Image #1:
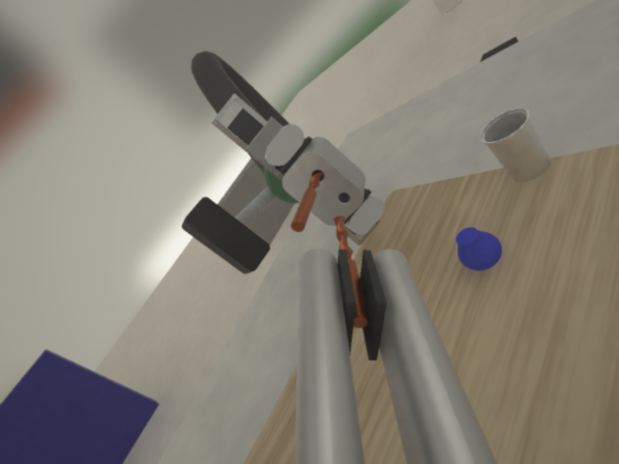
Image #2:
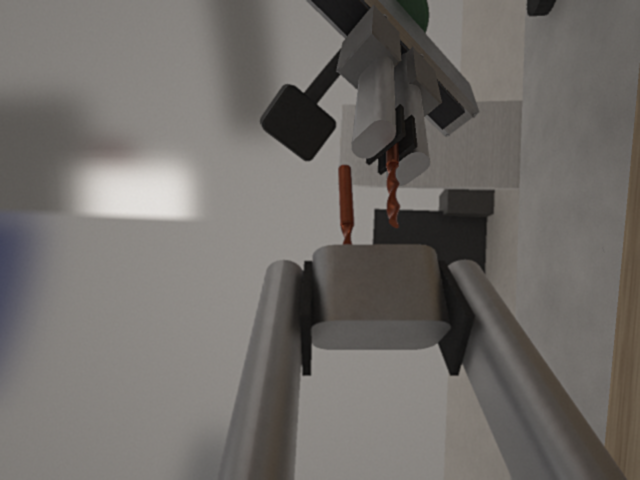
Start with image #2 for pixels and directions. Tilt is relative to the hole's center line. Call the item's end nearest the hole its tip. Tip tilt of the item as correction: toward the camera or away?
As correction, the tip should be tilted 10° away from the camera.
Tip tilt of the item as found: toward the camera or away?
As found, the tip is tilted 10° toward the camera.
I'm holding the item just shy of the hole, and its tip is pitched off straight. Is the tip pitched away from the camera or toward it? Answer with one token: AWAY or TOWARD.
TOWARD
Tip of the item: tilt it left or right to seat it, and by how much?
Right by 5°
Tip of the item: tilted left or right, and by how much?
Left by 5°
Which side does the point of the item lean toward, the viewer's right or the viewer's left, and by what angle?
The viewer's left, 5°
